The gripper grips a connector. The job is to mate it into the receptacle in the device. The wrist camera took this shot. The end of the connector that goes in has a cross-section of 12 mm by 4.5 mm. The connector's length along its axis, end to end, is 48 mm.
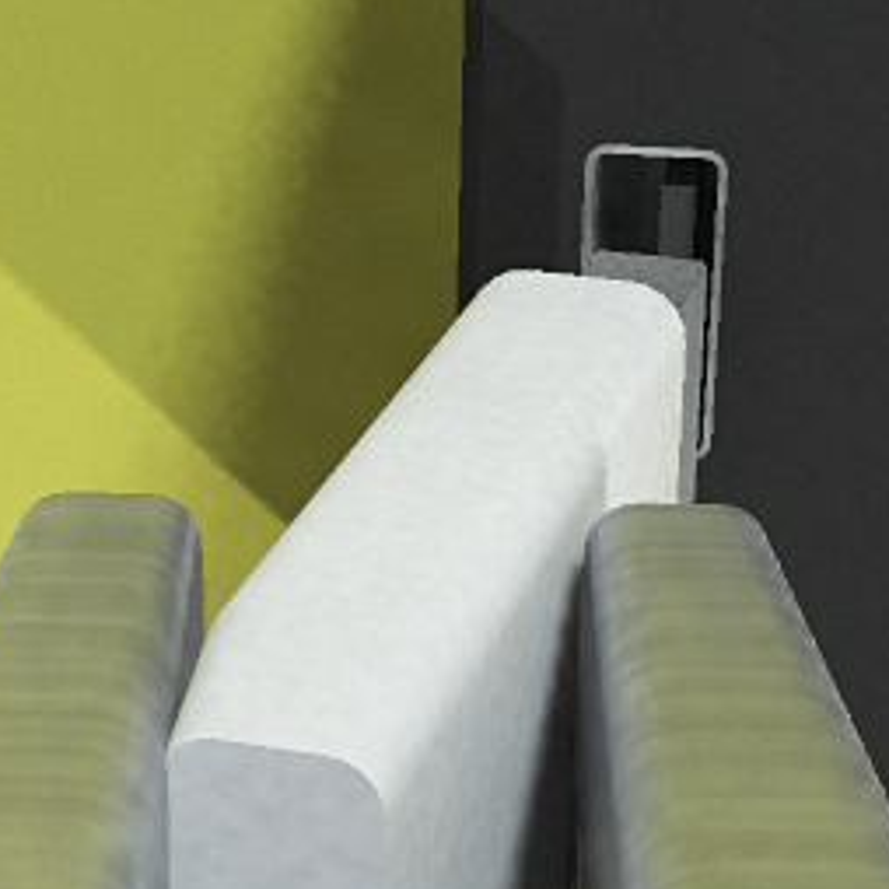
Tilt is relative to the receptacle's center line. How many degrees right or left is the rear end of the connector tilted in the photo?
9° left.
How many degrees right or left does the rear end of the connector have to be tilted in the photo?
9° right.
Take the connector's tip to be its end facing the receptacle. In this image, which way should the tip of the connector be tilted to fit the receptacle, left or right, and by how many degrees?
Left, 9 degrees
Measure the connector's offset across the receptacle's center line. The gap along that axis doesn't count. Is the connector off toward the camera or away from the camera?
away from the camera
